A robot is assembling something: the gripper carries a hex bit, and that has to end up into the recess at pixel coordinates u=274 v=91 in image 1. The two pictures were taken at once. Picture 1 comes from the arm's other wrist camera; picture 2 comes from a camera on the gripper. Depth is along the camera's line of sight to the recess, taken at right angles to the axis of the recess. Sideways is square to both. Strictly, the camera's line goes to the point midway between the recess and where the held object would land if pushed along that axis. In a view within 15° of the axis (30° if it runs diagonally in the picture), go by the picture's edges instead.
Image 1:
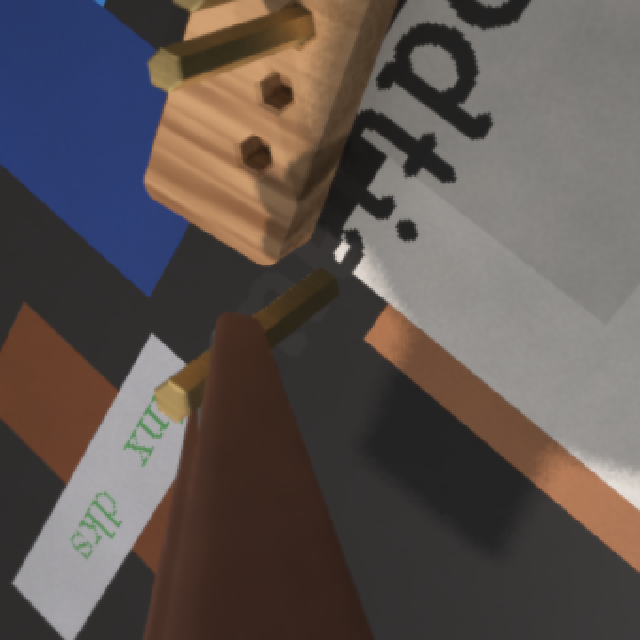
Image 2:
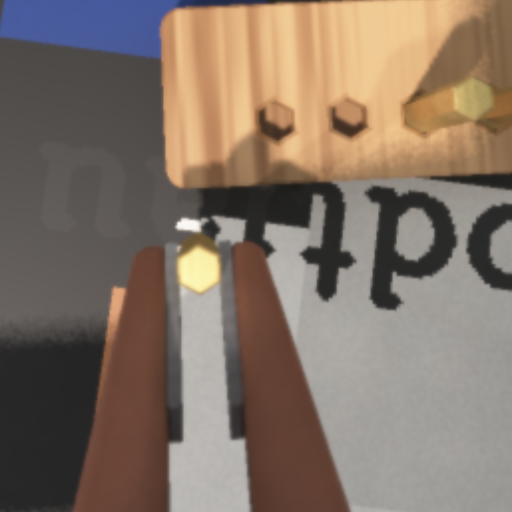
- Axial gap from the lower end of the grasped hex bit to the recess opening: 1 mm
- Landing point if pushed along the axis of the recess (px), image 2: (198, 250)
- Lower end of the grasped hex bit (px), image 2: (198, 251)
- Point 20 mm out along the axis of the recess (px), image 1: (195, 125)
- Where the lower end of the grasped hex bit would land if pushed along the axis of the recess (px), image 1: (328, 281)
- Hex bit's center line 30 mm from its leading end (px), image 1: (208, 373)
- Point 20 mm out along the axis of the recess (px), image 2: (371, 108)
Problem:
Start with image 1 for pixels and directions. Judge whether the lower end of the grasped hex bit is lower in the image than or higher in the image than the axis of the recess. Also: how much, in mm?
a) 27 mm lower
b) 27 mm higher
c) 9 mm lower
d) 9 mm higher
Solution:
a
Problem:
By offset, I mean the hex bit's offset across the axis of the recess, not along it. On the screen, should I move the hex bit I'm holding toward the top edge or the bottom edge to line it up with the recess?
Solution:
top
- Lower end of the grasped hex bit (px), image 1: (324, 284)
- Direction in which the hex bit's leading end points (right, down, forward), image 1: [0.53, -0.23, 0.82]
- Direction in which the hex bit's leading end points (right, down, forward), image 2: [-0.02, 0.17, 0.99]
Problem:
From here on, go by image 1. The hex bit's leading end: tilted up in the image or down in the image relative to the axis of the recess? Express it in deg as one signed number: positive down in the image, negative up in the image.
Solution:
0
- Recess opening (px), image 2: (350, 117)
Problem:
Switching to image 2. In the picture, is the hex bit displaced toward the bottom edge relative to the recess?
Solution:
Yes
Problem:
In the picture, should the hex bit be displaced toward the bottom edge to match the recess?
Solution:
No
